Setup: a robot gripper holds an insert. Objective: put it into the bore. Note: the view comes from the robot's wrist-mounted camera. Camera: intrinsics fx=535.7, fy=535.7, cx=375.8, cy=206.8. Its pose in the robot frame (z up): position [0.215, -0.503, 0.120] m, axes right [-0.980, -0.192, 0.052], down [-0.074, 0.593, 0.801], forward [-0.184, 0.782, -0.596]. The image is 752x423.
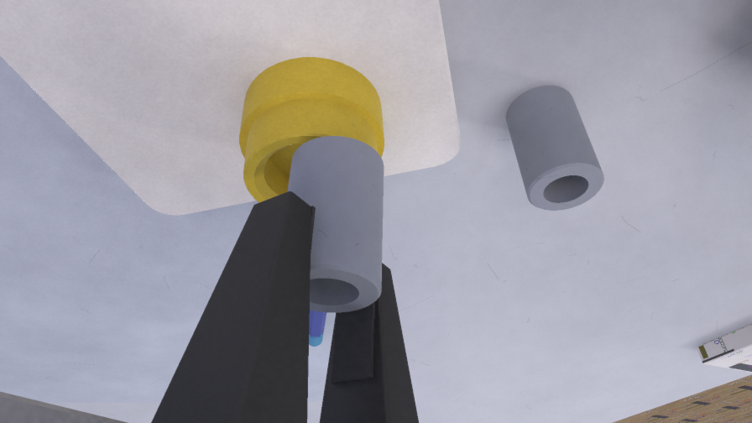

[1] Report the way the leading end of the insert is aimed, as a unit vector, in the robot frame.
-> [-0.07, -0.06, -1.00]
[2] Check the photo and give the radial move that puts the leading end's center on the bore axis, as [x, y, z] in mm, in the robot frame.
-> [5.0, 8.6, 0.0]
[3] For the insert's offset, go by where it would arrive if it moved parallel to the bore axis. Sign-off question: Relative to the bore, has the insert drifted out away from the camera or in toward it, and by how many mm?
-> In toward the camera, 8.0 mm
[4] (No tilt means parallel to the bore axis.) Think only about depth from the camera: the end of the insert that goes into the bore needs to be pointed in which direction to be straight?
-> Away from the camera
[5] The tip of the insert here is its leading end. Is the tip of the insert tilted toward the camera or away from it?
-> toward
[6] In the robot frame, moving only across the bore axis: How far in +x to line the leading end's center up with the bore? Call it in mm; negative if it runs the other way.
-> 5.0
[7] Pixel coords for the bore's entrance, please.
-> [311, 181]
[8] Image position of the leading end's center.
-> [338, 166]
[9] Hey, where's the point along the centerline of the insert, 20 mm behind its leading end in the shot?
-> [331, 243]
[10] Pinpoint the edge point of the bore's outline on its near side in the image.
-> [311, 149]
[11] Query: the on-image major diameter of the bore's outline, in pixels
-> 97
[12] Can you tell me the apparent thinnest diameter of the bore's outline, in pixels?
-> 61
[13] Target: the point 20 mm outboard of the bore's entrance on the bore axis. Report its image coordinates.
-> [310, 253]
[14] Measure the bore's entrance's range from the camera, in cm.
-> 12.9 cm
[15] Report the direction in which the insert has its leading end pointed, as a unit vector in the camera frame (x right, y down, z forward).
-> [0.02, -0.83, 0.56]
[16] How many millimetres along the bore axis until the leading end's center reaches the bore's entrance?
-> 2.1 mm
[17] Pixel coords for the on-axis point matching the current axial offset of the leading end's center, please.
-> [311, 188]
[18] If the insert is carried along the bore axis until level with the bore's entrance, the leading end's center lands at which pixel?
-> [337, 159]
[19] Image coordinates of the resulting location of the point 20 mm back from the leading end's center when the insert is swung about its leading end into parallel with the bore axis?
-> [338, 241]
